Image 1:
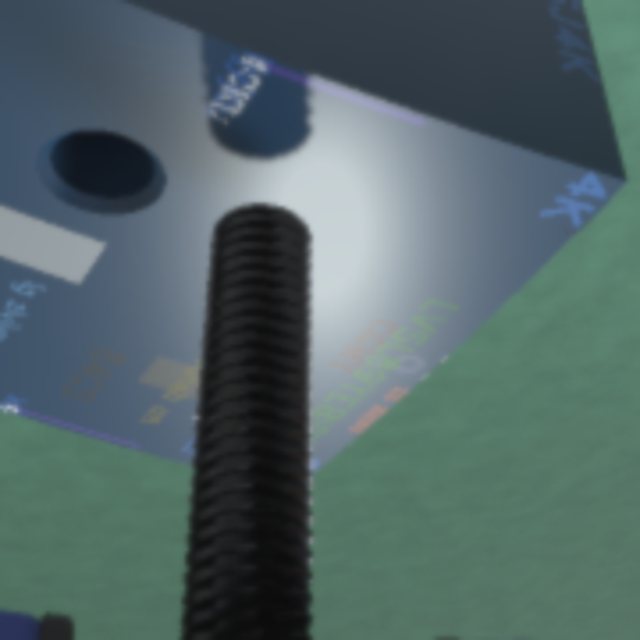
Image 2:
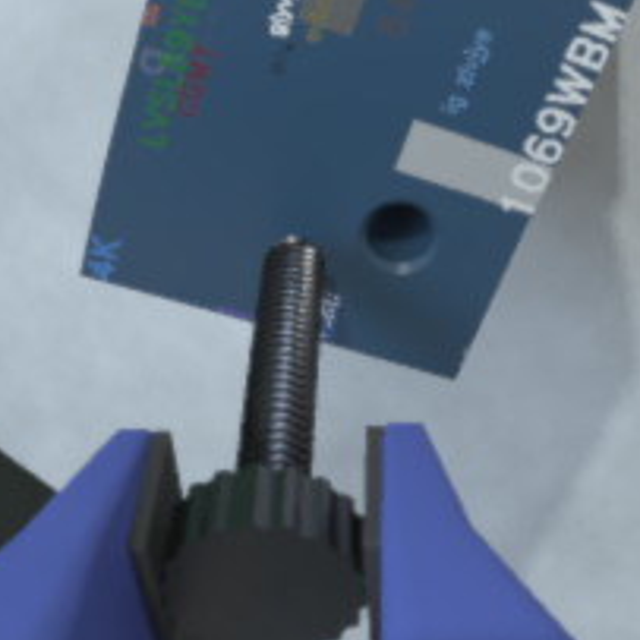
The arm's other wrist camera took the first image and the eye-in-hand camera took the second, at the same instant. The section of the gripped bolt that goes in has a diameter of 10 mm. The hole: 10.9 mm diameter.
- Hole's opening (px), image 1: (101, 173)
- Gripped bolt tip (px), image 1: (261, 235)
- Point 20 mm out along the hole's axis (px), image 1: (74, 333)
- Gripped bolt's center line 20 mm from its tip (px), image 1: (255, 393)
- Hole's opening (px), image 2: (399, 237)
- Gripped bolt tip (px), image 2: (294, 261)
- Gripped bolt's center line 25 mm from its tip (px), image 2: (283, 362)
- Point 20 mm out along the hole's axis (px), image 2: (400, 297)
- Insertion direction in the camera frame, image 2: [-0.07, -0.64, 0.76]
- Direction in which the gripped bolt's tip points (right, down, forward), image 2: [-0.08, -0.72, 0.69]
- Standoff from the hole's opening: 6.4 mm
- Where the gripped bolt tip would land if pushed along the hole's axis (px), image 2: (297, 243)
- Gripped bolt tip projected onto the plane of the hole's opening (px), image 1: (263, 187)

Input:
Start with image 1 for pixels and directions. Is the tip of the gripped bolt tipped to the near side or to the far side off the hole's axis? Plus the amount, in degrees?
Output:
6.3° to the far side

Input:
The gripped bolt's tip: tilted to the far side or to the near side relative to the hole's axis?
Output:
Far side

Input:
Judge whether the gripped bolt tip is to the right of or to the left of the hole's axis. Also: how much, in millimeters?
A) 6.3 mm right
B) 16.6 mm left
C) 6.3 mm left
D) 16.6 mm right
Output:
D

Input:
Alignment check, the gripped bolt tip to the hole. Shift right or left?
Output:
Left

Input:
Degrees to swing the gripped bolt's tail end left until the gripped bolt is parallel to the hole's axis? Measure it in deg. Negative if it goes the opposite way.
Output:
-0.7

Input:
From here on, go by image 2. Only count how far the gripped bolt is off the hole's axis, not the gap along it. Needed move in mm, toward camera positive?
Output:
2.6 mm

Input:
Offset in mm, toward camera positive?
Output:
-2.6 mm
